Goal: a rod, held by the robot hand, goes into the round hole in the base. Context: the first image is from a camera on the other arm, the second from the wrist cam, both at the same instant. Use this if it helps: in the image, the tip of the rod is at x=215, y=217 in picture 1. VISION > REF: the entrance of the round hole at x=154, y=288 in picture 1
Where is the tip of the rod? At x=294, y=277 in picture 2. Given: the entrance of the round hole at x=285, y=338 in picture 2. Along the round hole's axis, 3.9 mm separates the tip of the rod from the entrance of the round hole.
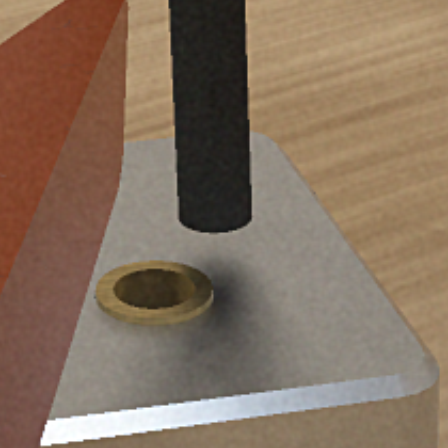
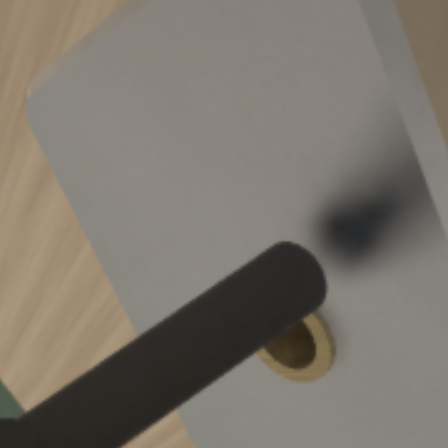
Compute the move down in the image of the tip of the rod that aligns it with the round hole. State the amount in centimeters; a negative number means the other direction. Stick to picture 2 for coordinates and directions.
0.6
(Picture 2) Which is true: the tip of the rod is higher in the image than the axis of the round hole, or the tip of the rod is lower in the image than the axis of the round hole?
higher
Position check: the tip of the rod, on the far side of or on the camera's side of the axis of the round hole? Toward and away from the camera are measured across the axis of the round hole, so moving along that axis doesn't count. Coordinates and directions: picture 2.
camera's side
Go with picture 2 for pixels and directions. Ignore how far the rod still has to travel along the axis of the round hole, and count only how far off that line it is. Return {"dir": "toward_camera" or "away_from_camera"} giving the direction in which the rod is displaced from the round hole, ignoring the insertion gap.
{"dir": "toward_camera"}
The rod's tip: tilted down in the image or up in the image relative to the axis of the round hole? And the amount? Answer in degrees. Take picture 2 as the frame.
2° down
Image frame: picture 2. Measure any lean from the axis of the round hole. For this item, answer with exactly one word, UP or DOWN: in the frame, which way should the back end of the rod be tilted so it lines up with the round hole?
DOWN
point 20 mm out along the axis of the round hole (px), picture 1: x=150, y=149
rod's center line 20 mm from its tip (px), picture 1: x=210, y=81
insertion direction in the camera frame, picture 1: [0.04, 0.96, 0.29]
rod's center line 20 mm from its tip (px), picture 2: x=179, y=357
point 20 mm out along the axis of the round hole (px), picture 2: x=186, y=414
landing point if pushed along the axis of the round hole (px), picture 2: x=314, y=262
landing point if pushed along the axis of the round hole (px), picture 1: x=215, y=242
